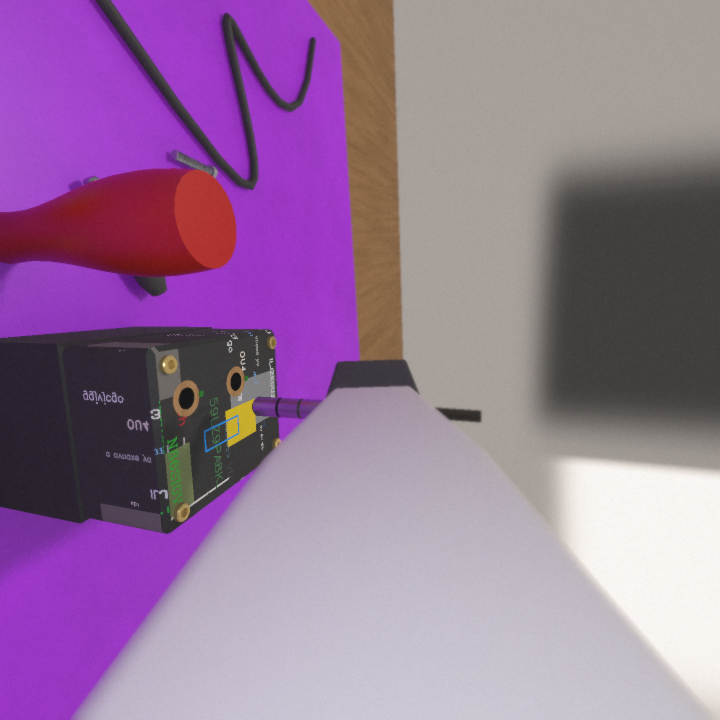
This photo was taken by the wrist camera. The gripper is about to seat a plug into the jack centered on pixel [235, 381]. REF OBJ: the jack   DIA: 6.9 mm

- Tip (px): x=255, y=406
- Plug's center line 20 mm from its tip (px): x=310, y=409
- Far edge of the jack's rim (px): x=241, y=382
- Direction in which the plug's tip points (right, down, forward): [-0.95, -0.02, 0.30]
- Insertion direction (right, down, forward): [-0.96, -0.03, 0.29]
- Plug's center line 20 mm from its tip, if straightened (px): x=311, y=410
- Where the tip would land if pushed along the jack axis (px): x=217, y=403

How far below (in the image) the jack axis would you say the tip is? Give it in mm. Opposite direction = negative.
8.0

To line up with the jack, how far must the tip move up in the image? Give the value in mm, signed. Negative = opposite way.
8.0

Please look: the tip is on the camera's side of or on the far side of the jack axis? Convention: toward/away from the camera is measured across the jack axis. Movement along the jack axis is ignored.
Camera's side

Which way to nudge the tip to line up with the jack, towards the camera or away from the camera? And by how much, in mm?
Away, 9.3 mm
